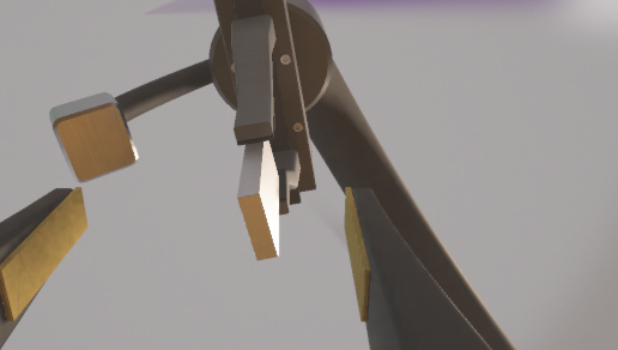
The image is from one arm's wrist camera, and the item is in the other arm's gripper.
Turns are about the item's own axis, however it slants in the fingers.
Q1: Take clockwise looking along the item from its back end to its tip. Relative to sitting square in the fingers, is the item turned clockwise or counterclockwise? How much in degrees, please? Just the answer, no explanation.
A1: Clockwise, 2.9 degrees
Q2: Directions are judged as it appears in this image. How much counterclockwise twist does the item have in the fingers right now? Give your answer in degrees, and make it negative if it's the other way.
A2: 2.9
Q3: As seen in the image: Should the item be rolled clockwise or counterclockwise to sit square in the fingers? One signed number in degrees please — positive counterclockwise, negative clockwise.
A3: -2.9
